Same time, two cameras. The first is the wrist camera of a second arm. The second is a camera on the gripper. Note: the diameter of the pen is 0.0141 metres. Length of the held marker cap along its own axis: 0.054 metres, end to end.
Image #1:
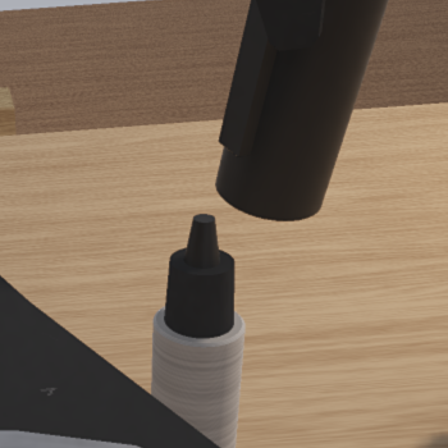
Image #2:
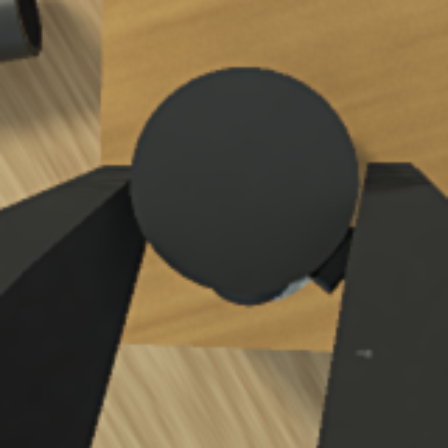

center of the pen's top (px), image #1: (204, 218)
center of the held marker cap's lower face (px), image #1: (267, 193)
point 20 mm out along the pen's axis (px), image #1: (209, 119)
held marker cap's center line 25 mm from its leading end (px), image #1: (303, 65)
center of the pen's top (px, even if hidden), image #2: (240, 272)
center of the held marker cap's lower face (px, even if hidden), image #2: (247, 187)
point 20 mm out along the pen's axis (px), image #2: (221, 311)
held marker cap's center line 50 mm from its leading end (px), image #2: (245, 180)
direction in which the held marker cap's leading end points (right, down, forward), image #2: [-0.12, 0.04, 0.99]
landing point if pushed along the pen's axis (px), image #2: (253, 177)
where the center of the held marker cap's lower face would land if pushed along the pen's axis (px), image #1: (264, 229)

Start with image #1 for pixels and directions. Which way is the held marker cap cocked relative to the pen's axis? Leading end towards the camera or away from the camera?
away

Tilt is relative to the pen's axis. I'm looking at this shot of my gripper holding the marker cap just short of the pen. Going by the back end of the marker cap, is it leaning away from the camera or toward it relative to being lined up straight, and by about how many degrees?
Toward the camera, 7.3°

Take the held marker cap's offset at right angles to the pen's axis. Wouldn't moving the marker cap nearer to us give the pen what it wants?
No

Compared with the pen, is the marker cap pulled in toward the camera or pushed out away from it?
Pulled in

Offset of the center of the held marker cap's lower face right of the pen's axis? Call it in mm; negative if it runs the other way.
11.2

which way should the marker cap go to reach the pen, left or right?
left

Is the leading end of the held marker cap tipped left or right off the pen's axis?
left

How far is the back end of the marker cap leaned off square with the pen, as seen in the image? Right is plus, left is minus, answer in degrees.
8.7°

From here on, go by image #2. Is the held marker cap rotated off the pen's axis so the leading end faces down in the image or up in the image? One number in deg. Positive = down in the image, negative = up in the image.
9.8

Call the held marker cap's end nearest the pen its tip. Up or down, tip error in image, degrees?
Down 9.8°
